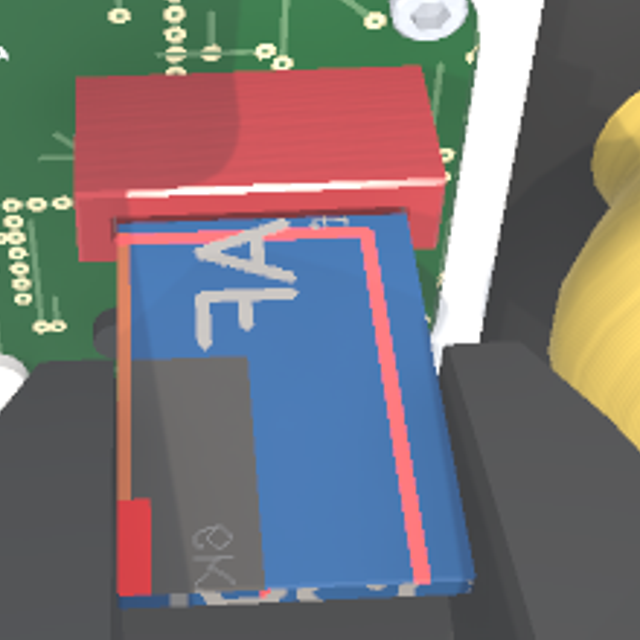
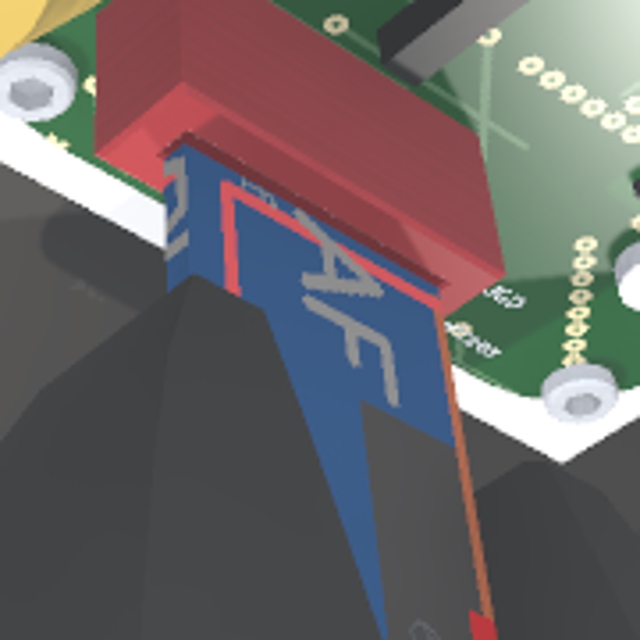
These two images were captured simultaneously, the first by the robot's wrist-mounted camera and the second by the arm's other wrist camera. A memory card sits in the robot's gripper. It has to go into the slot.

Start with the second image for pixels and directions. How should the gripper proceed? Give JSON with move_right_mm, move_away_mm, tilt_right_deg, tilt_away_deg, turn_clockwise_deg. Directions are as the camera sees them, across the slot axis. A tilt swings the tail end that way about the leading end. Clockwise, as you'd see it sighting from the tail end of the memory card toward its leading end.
{"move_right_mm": 0.2, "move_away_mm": 0.0, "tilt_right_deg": 0, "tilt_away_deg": 0, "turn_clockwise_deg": 0}
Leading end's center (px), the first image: (262, 225)
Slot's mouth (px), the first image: (260, 224)
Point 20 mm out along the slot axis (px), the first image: (281, 435)
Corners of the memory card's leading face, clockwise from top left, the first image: (118, 221), (406, 212), (404, 228), (119, 238)
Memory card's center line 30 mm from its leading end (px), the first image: (294, 566)
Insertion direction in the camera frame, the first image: [-0.05, -0.63, 0.77]
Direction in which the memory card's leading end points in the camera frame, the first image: [-0.05, -0.63, 0.78]
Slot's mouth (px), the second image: (309, 221)
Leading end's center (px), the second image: (306, 224)
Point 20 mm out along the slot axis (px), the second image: (334, 481)
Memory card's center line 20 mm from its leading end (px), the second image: (332, 485)
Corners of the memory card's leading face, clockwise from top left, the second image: (163, 158), (184, 141), (438, 285), (417, 300)
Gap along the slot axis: 0.2 mm
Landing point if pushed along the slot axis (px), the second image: (306, 221)
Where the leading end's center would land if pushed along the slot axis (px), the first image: (262, 223)
